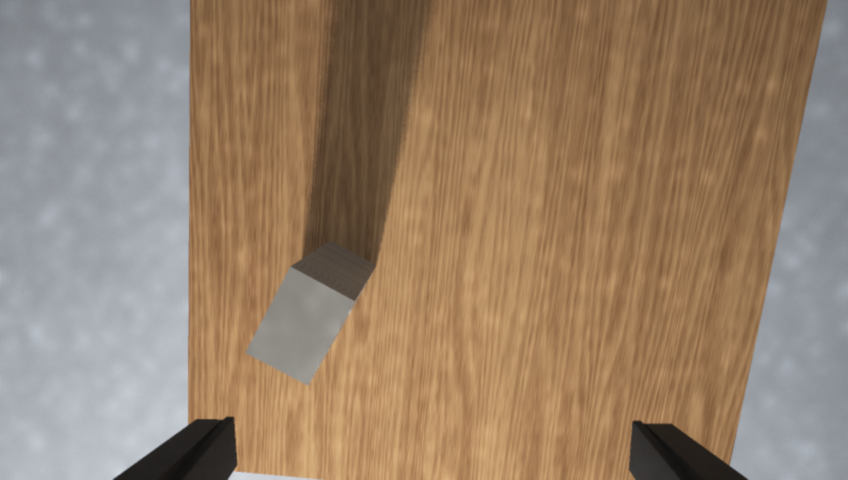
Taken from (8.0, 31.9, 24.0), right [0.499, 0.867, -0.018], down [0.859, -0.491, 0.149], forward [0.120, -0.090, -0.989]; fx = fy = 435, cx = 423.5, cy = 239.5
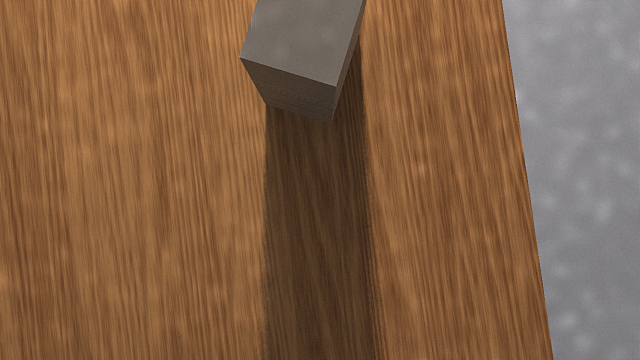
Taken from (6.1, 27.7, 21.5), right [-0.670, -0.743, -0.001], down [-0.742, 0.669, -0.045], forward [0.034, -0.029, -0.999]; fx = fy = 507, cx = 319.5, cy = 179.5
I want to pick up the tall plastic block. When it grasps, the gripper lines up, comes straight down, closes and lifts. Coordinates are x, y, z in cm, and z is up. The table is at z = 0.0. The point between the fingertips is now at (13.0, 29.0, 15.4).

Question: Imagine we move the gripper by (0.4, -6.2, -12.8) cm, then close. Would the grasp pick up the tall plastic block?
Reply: No.
